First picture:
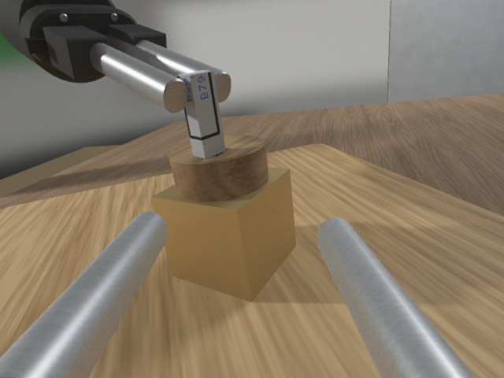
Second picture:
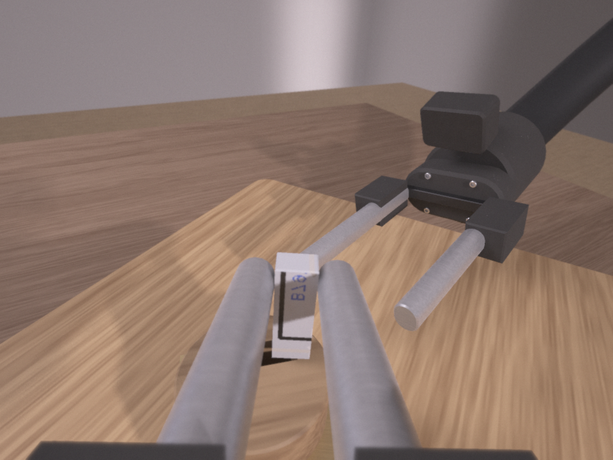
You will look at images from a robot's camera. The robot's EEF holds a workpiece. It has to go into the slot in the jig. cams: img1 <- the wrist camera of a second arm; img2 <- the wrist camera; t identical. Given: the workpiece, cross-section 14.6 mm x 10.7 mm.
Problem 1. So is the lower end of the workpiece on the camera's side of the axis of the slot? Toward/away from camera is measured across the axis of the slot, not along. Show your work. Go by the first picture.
The first picture: lower end at (209, 154), slot at (216, 151)
The second picture: lower end at (291, 348), slot at (275, 351)
Let g be the gap along the axis, d the offset away from the first picture's camera, and s the offset to the right in the first picture
s ≈ -4.1 mm
In the first picture it looks -0.5 mm out along the axis: 0.97 g + 0.25 d = -0.5
In the second picture it looks 0.9 mm out along the axis: 0.61 g - 0.6 d + 0.51 s = 0.9
Solving: g = 0.6 mm, d = -4.4 mm
Answer: Yes
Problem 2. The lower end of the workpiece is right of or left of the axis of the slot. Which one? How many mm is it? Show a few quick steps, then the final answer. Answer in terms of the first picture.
Lower end at (209, 154), slot at (216, 151)
Gap along the axis ≈ 0.6 mm
Pushed straight in, it lands at (209, 155)
Its miss has a component of 7.4 px left
Scale that way ≈ 1.79 px/mm
Offset = 7.4 / 1.79 = 4.1 mm
Answer: Left, 4.1 mm
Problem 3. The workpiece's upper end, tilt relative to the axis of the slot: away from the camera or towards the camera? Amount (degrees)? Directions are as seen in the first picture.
Towards, 3°
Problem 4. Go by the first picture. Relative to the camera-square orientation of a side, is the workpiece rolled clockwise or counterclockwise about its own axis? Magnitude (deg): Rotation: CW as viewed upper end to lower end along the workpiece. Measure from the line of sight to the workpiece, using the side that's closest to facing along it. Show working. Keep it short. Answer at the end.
Across its lower end, its midline runs from (200, 157) to (219, 150)
Square to the camera, that would run from (197, 156) to (221, 152)
So it's rolled about 35° counterclockwise
Answer: Counterclockwise, 35°
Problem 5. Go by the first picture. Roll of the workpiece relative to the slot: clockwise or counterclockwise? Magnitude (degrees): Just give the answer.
Clockwise, 14°
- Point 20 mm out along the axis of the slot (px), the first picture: (210, 116)
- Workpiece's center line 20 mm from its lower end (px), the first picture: (203, 118)
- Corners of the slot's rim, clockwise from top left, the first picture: (200, 155), (217, 147), (232, 148), (216, 156)
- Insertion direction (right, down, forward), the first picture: [0.13, 0.92, 0.37]
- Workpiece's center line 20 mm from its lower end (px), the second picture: (293, 311)
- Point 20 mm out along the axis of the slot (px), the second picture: (275, 316)
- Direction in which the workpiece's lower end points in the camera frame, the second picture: [-0.07, 0.86, 0.51]
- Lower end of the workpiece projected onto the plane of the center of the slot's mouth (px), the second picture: (290, 349)
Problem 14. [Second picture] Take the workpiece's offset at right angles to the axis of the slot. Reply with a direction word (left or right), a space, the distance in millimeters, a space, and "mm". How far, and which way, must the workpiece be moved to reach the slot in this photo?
left 6.0 mm
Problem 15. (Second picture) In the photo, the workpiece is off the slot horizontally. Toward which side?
The right side
